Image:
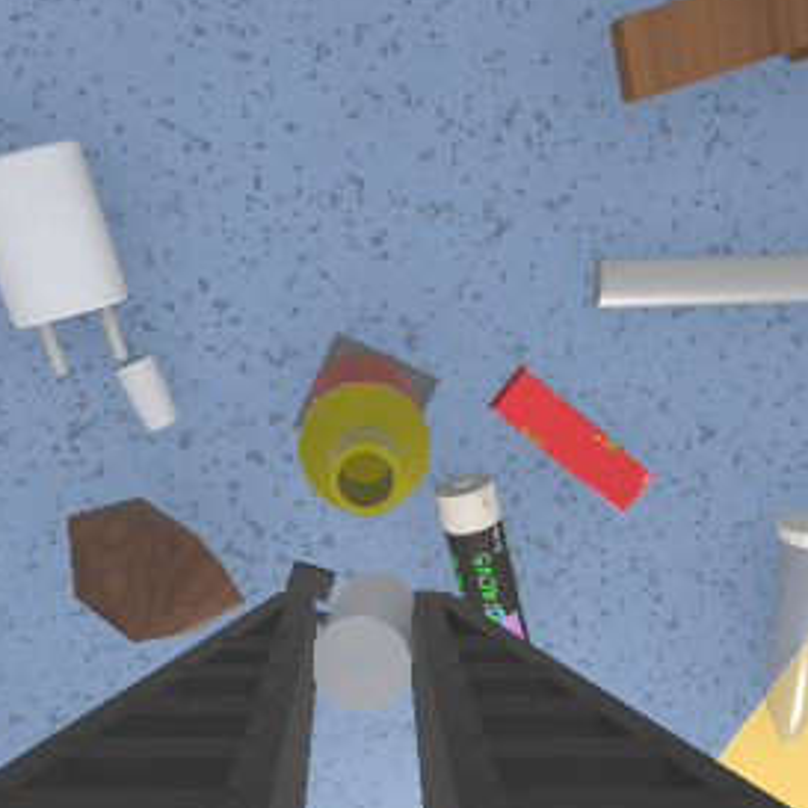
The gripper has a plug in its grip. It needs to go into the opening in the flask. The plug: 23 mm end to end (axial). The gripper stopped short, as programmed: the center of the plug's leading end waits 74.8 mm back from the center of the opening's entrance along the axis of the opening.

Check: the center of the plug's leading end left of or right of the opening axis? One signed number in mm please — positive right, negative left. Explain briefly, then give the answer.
Tip at (378, 603), opening at (365, 479)
Gap along the axis ≈ 74.8 mm
Pushed straight in, it lands at (369, 482)
Its miss has a component of 4.0 px right
Scale that way ≈ 4.37 px/mm
Offset = 4.0 / 4.37 = 0.9 mm
Answer: +0.9
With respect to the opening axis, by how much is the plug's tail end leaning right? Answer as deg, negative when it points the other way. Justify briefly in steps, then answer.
Tip at (378, 603)
20 mm back along its center line: (362, 655)
If it were straight, that would be at (381, 660)
The difference has a component of 19.0 px left
At about 7.66 px/mm, that's 19.0 / 7.66 = 2.5 mm
Its tail end leans asin(2.5 / 20) = 7° that way, so its tip points right
Answer: -7
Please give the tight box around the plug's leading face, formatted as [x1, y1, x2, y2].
[343, 569, 413, 636]
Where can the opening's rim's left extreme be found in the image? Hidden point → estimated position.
(337, 479)
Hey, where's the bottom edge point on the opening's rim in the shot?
(365, 507)
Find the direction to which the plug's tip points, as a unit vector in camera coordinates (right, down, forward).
[0.11, -0.26, 0.96]
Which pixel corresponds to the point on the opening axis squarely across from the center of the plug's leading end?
(372, 600)
